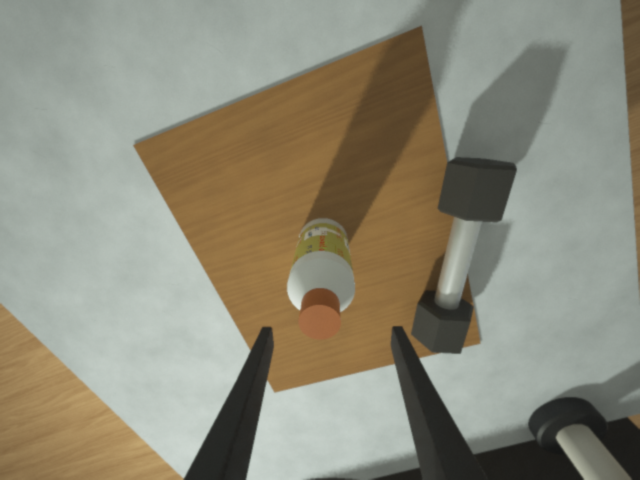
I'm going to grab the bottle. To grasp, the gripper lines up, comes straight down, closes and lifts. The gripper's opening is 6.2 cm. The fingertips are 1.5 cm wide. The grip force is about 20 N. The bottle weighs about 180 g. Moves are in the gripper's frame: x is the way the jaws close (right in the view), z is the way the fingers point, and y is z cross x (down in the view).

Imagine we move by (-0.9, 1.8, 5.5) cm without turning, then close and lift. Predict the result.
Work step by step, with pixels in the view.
Open fingertips: (276, 304) and (361, 303)
Their height above the table: 11.4 cm
Way in: clear.
The fingers overlap it by 2.2 cm from their tips.
Width at the pads: 2.8 cm
Once gripped, the pads press on it head-on.
Weight: about 180 g
Center of mass: (322, 266), 0.0 cm horizontally from the middle of where it's gripped
The pads can hold that.
Answer: It's held firmly, and lifts cleanly.

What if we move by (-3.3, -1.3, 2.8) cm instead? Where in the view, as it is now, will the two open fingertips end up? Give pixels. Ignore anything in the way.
(225, 286) and (328, 285)

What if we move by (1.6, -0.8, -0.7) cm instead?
(302, 333) and (429, 332)

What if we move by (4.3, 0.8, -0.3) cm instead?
(354, 351) and (474, 351)

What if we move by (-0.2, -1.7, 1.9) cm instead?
(272, 289) and (382, 288)
